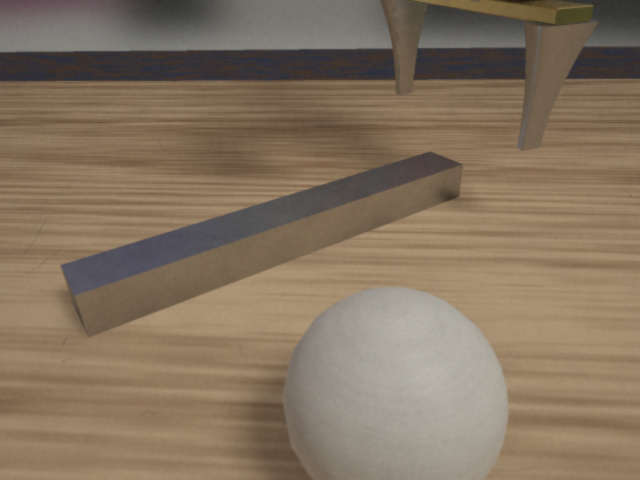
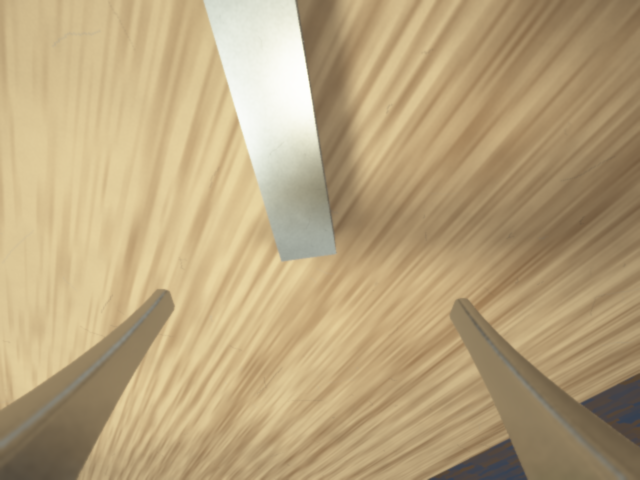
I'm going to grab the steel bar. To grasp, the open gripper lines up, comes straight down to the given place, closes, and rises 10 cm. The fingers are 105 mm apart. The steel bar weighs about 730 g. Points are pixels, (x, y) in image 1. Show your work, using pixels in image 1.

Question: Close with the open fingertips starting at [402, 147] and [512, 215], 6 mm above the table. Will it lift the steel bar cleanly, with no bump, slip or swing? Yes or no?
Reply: Way in: clear.
The fingers overlap it by 14 mm from their tips.
They meet a corner or a slope.
That's too steep for friction to hold.
Answer: No
